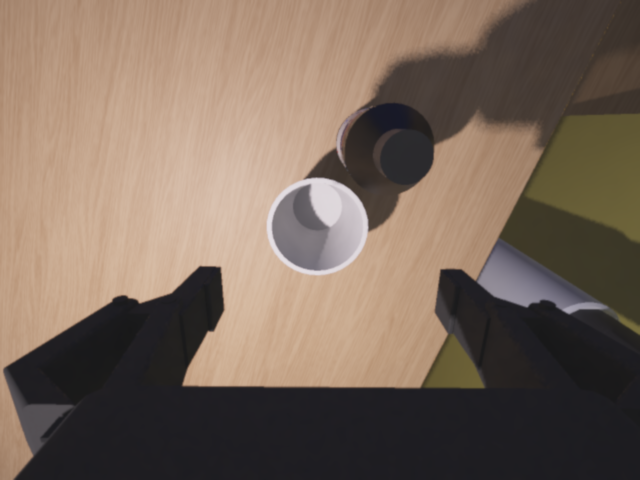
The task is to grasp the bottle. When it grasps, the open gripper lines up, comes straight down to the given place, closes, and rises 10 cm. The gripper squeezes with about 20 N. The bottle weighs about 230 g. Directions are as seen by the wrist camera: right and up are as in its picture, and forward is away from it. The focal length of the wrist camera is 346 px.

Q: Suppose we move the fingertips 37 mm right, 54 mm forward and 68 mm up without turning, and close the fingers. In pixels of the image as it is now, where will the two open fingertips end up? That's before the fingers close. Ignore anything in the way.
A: [314, 156] and [469, 158]

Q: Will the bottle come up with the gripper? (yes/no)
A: yes

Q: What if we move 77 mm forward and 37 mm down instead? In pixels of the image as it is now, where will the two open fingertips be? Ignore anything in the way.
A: [256, 329] and [396, 330]

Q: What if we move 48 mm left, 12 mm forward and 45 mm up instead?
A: [124, 185] and [322, 187]
